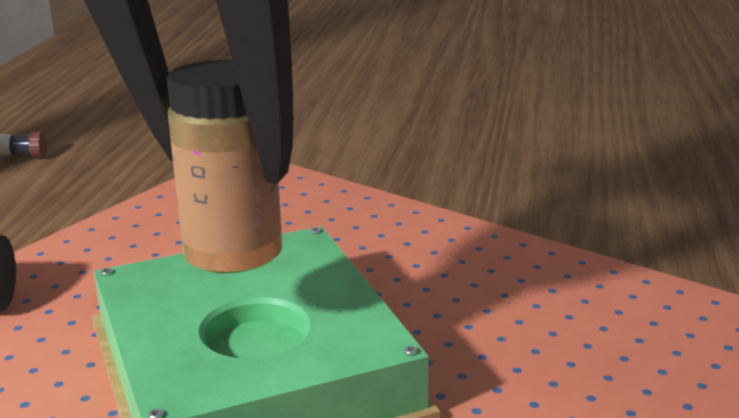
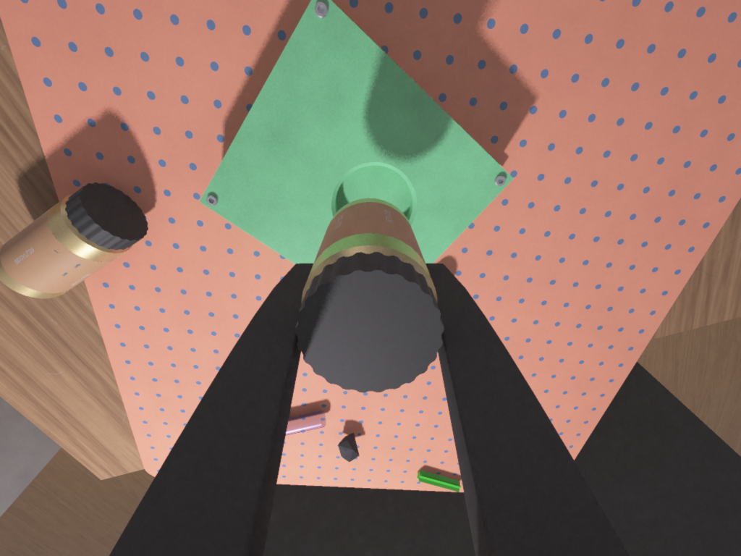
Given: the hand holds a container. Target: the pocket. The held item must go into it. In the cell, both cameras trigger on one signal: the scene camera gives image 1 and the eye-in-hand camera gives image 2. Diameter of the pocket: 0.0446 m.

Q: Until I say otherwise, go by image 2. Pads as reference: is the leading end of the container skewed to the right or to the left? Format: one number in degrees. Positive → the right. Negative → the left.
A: 0
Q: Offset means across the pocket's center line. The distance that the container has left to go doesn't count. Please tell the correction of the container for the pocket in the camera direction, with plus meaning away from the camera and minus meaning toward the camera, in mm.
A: -5 mm
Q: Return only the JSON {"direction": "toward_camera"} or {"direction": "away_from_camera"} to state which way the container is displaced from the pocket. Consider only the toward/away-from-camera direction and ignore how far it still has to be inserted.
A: {"direction": "away_from_camera"}
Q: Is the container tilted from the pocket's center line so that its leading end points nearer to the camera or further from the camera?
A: further
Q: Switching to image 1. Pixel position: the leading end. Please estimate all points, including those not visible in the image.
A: (233, 252)
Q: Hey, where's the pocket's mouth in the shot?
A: (254, 326)
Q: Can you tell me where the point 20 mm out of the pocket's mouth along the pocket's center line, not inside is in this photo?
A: (251, 286)
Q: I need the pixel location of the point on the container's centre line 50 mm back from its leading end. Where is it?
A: (223, 139)
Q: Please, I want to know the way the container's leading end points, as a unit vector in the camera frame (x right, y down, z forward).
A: [0.02, 0.91, 0.41]
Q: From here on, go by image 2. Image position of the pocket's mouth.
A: (374, 207)
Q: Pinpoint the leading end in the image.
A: (369, 240)
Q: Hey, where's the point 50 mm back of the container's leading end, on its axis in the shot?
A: (369, 289)
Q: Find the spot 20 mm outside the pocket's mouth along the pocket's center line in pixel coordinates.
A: (375, 217)
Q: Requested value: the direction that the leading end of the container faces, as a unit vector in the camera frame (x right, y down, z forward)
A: [0.00, -0.44, 0.90]
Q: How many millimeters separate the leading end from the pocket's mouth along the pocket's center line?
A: 38 mm
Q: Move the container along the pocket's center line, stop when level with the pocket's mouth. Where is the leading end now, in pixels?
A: (367, 217)
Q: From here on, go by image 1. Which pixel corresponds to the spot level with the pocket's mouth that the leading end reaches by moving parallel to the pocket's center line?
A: (240, 330)
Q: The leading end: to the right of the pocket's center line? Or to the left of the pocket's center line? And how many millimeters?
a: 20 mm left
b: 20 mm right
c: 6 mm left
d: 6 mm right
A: c
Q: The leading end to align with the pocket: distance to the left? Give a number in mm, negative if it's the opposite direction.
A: -6
